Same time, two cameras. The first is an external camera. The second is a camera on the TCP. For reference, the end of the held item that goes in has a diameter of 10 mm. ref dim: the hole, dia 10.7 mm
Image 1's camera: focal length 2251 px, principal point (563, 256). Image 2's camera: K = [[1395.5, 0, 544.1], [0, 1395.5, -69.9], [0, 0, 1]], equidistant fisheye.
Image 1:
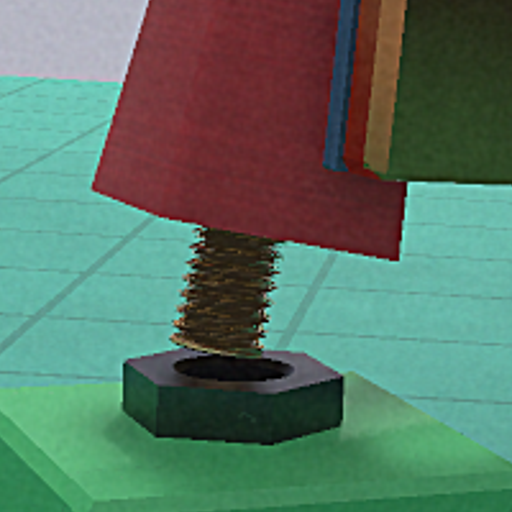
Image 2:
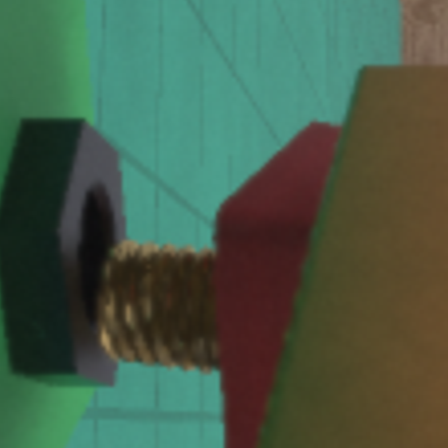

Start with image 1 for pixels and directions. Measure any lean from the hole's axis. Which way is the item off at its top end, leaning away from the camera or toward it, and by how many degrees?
Away from the camera, 6°
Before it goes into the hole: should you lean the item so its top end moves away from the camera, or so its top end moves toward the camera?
toward
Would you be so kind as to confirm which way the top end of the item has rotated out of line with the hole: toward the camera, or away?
Away
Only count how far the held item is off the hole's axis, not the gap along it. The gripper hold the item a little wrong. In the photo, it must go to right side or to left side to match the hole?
Right side
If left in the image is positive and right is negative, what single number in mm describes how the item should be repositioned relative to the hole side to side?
-1.9 mm
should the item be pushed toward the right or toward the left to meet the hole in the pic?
toward the right
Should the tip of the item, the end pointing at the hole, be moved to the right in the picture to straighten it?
Yes
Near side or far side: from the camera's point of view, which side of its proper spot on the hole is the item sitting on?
Far side
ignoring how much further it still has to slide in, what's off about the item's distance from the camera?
it's too far
